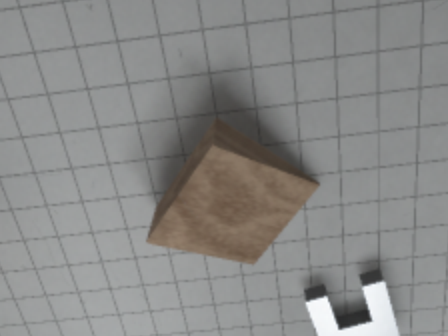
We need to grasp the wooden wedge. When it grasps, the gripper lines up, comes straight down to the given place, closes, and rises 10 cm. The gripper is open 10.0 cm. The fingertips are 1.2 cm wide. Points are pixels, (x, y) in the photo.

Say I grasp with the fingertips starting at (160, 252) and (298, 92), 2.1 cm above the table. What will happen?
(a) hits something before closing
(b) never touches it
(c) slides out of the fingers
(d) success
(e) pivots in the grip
d
